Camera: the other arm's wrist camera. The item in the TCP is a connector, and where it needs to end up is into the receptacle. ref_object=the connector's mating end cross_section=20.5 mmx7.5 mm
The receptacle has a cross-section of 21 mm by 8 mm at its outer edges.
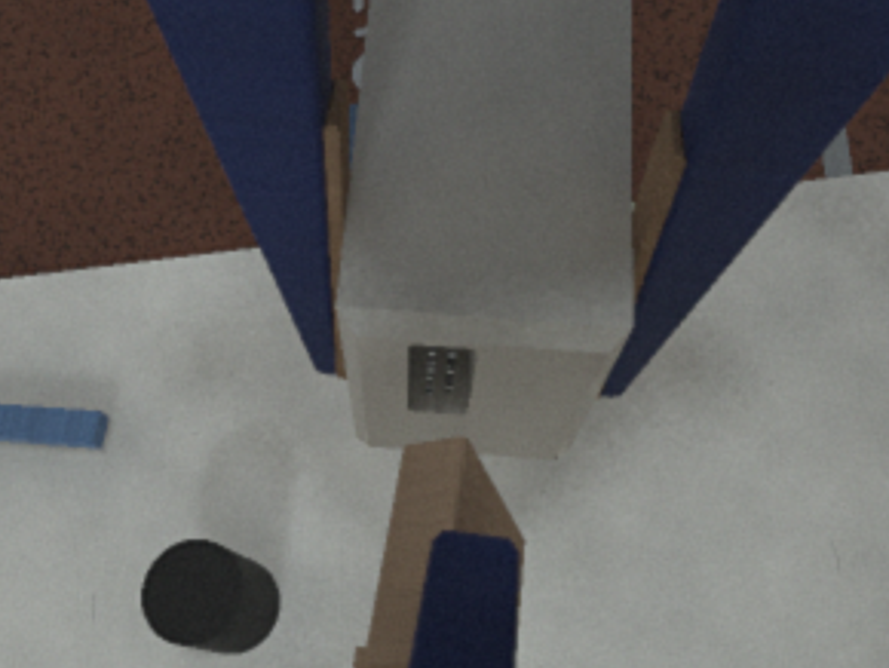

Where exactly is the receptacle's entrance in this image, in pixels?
[439, 382]
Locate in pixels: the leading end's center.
[467, 495]
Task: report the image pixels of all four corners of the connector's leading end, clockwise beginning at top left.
[401, 443], [466, 433], [527, 541], [468, 548]
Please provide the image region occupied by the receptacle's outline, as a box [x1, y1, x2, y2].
[407, 344, 478, 415]
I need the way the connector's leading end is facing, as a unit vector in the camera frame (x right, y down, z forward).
[0.12, -0.77, 0.62]
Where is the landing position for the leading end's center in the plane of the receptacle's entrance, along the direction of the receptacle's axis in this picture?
[474, 369]
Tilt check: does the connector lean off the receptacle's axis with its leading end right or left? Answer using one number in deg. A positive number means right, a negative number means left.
4
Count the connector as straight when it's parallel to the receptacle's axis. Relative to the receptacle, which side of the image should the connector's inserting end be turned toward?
Left
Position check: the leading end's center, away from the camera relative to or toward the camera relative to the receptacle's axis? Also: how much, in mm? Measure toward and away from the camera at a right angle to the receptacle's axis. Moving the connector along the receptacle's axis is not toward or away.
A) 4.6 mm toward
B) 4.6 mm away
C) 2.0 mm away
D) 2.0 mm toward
A
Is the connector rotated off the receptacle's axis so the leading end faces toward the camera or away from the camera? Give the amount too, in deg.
Away, 20 degrees
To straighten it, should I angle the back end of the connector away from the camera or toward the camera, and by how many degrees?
Away from the camera, 20 degrees
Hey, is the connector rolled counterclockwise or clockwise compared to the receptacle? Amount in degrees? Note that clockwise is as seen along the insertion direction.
Counterclockwise, 26 degrees
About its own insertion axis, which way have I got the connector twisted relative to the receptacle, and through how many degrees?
Counterclockwise, through 26 degrees.
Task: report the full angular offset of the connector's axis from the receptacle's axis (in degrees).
20 degrees
